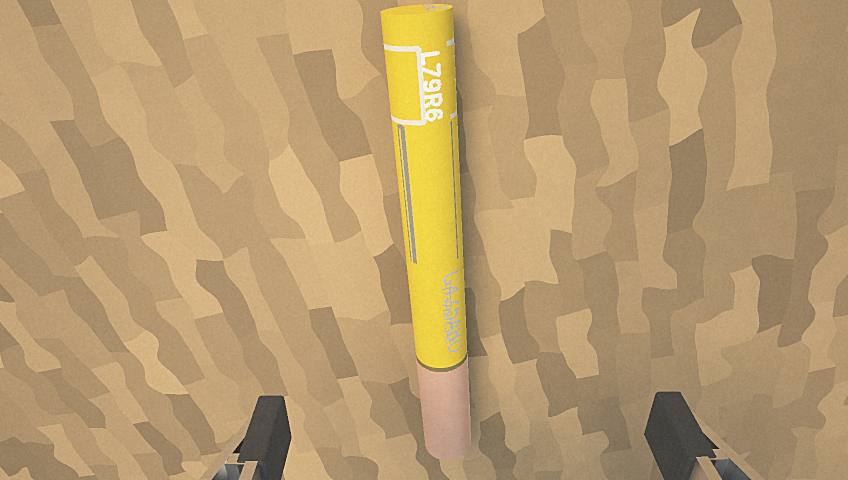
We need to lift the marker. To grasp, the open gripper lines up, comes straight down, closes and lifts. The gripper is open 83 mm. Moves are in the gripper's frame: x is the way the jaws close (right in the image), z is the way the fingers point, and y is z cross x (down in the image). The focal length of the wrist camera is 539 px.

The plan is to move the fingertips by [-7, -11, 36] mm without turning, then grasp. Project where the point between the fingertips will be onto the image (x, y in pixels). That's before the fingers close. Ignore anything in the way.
[434, 285]

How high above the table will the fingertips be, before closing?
13 mm

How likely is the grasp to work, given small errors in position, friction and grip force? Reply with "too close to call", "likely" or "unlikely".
unlikely
